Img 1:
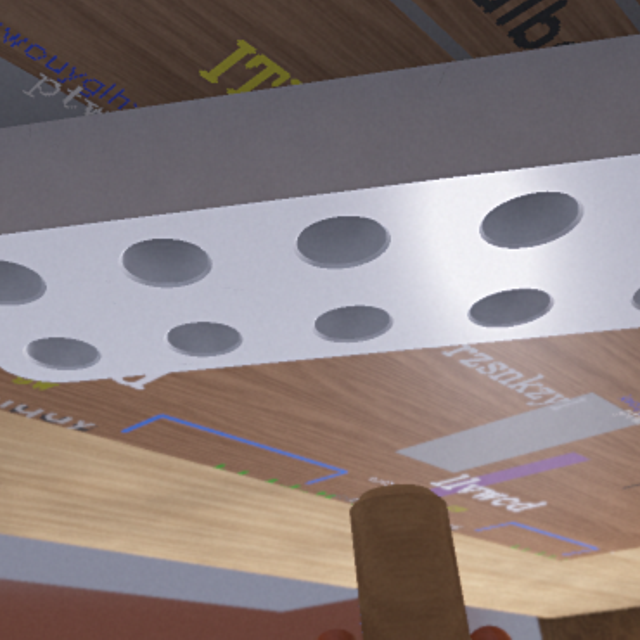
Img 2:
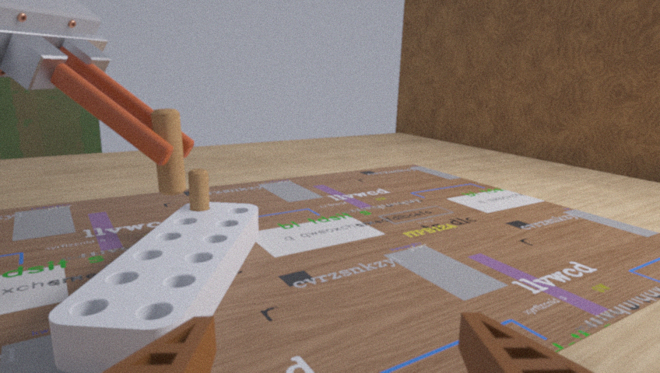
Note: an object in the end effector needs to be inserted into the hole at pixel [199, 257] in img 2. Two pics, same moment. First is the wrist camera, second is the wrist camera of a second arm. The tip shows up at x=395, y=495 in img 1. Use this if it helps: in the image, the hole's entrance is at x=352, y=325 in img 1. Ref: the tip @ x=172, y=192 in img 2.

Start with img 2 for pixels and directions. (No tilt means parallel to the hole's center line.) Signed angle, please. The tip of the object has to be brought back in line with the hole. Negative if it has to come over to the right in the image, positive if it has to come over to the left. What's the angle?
2°
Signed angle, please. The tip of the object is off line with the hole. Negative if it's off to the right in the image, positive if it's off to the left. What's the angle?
-2°
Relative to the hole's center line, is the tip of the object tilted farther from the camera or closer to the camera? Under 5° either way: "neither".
neither
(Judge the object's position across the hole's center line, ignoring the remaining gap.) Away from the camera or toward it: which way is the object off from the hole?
away
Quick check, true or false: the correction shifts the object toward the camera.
True
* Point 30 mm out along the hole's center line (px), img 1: x=370, y=475
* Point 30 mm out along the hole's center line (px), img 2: x=197, y=208
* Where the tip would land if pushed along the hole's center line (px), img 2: x=176, y=253
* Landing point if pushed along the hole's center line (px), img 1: x=367, y=286
